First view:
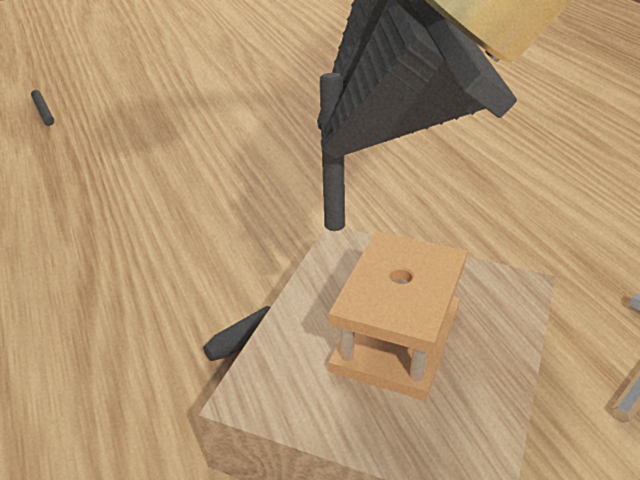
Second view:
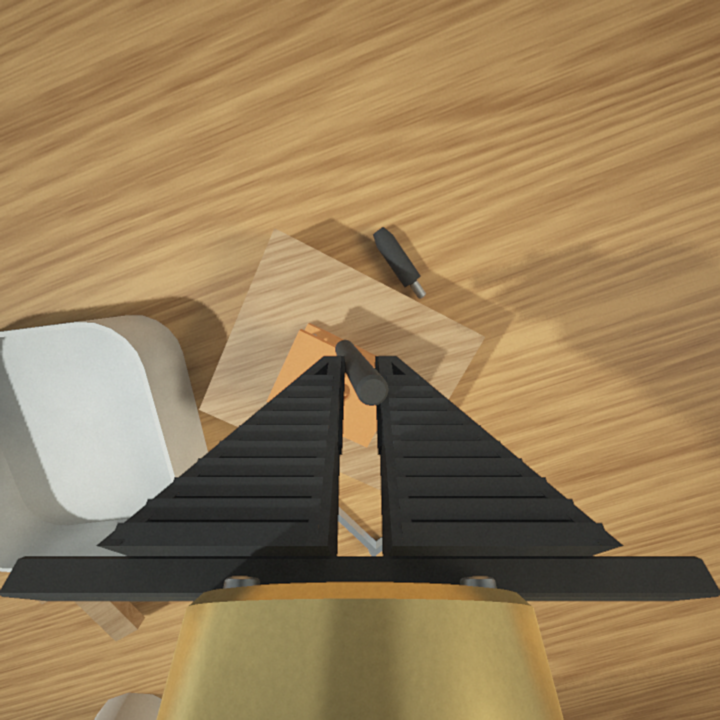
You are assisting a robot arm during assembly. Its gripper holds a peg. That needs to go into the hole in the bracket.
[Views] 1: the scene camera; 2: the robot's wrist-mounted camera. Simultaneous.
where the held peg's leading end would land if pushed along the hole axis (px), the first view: [334, 274]
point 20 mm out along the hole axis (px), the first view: [404, 232]
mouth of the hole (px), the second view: [341, 391]
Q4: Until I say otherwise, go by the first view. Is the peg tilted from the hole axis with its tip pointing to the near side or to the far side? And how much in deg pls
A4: near side, 9.3 deg
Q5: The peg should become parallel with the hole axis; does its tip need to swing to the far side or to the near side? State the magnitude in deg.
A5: far side, 9.3 deg
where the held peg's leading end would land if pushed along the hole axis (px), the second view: [346, 339]
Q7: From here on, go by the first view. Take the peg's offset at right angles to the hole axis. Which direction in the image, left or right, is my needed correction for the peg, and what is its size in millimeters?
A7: Right, 25 mm
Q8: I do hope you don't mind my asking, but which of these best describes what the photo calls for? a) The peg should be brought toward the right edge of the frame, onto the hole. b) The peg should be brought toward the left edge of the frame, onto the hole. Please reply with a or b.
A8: a
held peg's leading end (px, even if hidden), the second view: [344, 348]
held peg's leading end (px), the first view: [334, 227]
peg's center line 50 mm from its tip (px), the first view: [331, 87]
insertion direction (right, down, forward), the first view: [0.01, 0.80, 0.60]
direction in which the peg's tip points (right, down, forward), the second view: [-0.17, -0.21, 0.96]
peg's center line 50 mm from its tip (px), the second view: [369, 386]
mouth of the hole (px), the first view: [401, 275]
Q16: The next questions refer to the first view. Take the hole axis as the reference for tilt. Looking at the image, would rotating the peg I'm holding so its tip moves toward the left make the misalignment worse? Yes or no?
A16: No
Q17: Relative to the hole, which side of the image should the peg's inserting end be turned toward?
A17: Left
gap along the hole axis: 22 mm
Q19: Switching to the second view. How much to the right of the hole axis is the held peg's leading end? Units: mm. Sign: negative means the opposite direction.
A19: 3
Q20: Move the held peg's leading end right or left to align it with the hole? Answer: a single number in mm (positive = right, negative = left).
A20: -3
